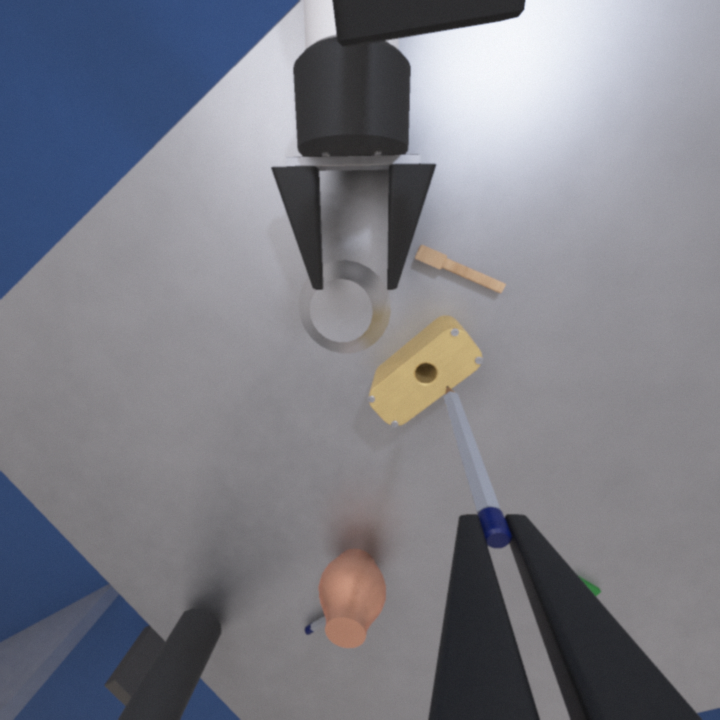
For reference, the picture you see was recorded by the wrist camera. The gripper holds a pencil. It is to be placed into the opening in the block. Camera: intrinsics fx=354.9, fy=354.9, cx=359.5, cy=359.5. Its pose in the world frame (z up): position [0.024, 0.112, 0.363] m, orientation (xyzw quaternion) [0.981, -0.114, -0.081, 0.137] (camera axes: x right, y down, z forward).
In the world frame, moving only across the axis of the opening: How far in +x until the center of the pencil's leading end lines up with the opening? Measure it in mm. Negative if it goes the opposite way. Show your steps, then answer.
Move right ≈ -12.5 mm, along [1.00, 0.01, 0.00]
Move away from the camera ≈ 1.7 mm, along [0.01, -1.00, 0.00]
x: -12.5 × 1.0 + 1.7 × 0.01 = -12.5 mm
So: -12.5
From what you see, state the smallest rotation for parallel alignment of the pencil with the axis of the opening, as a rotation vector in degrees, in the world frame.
[-8, -1, 0]
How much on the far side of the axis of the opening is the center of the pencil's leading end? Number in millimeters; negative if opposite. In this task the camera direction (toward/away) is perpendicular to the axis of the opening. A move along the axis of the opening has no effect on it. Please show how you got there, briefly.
Leading end at (447, 386), opening at (425, 373)
Gap along the axis ≈ 37.7 mm
Pushed straight in, it lands at (442, 368)
Its miss has a component of 2.1 px towards the camera
Scale that way ≈ 1.26 px/mm
Offset = 2.1 / 1.26 = 1.7 mm
So: -1.7
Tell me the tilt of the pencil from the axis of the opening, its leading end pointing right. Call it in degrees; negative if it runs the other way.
-1
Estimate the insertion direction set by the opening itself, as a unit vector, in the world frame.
[0.00, 0.00, -1.00]
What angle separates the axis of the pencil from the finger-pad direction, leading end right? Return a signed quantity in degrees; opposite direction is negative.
0
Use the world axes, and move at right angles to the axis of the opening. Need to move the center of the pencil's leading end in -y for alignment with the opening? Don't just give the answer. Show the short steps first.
Move right ≈ -12.5 mm, along [1.00, 0.01, 0.00]
Move away from the camera ≈ 1.7 mm, along [0.01, -1.00, 0.00]
y: -12.5 × 0.01 + 1.7 × -1.0 = -1.8 mm
So: Yes
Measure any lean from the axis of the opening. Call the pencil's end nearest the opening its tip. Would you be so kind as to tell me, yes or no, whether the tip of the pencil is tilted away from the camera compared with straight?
No
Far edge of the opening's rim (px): (428, 383)
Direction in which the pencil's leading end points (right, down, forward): [0.07, -0.40, 0.91]
